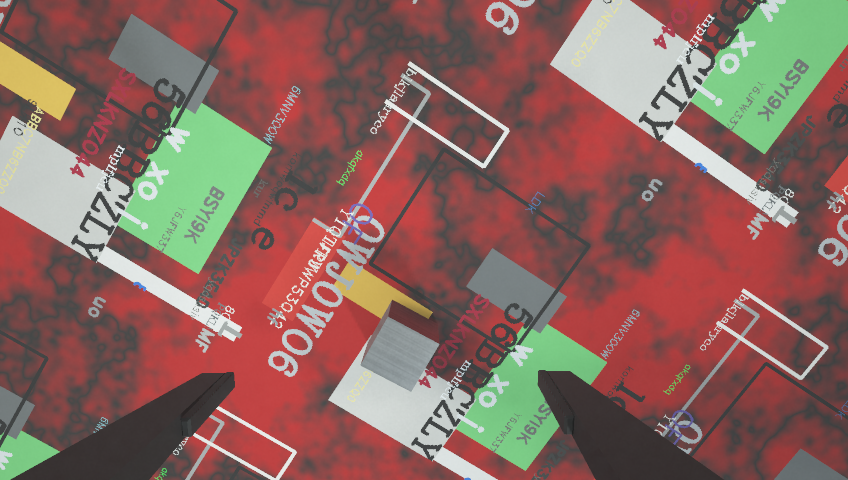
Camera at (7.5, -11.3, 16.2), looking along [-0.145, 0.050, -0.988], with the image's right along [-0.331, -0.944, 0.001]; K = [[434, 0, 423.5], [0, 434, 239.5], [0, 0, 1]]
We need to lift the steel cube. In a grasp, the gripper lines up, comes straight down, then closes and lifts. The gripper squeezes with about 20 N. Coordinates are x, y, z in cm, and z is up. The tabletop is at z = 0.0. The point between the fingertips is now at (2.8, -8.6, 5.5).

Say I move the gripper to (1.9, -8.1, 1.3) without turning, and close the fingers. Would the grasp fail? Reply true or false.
false
